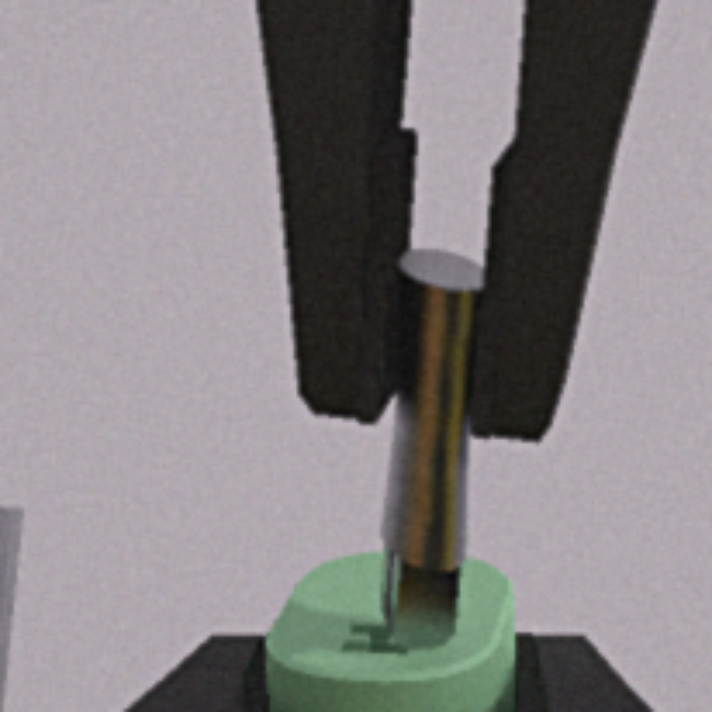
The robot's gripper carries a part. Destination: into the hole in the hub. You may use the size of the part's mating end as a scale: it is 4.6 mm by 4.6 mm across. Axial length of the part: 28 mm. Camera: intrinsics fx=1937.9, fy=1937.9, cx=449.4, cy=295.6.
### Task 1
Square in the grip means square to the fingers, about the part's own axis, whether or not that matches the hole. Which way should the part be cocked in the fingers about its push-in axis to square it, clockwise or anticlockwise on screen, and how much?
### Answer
clockwise, 24.8°
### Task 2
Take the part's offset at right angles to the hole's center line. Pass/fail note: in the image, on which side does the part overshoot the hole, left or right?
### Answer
Right
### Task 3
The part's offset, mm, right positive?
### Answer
2.7 mm
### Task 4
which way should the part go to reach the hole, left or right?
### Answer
left
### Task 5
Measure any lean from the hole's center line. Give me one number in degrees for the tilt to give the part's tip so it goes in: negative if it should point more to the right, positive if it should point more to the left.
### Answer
-5.1°
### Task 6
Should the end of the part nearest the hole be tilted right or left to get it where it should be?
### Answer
right
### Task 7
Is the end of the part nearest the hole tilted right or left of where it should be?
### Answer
left
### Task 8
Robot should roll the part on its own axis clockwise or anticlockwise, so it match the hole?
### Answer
clockwise
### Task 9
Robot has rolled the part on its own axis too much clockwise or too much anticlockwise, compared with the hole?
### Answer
anticlockwise
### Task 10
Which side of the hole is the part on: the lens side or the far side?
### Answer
the lens side
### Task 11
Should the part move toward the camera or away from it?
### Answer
away
